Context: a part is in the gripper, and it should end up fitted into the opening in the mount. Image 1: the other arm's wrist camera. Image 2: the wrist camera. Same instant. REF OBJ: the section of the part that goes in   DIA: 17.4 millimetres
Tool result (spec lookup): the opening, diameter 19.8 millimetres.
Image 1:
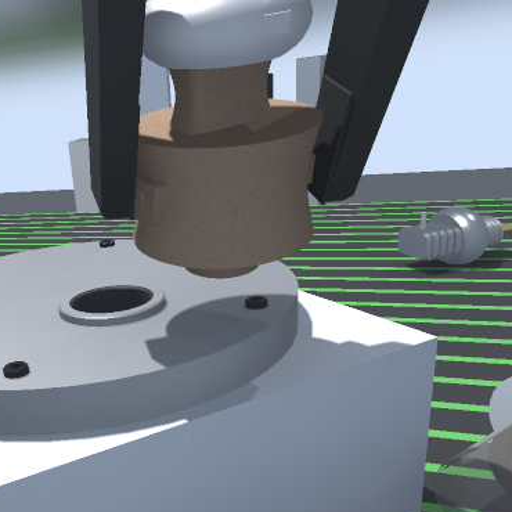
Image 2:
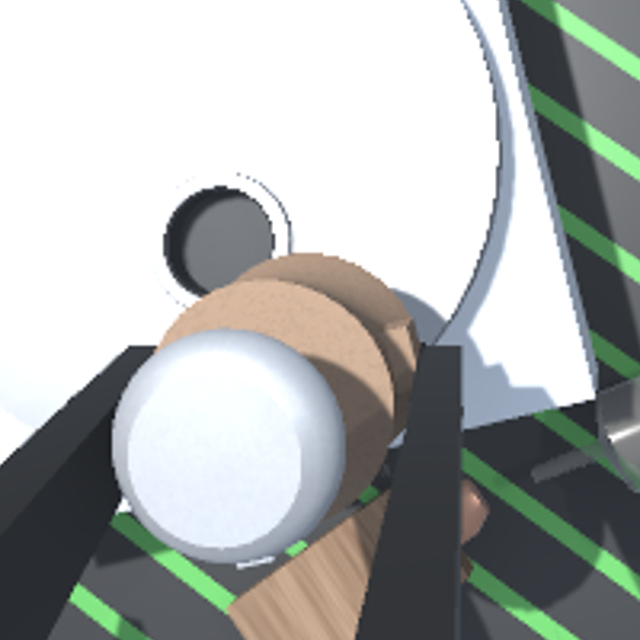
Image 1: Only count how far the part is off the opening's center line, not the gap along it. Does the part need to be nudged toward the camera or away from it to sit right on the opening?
Away from it

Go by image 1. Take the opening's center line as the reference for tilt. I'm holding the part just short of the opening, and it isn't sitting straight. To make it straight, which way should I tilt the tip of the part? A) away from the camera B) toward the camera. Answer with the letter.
B

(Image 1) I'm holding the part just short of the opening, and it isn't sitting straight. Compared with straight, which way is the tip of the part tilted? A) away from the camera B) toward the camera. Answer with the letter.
A

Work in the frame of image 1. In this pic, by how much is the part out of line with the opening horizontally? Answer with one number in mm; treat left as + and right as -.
-26 mm

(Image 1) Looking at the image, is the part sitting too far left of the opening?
No
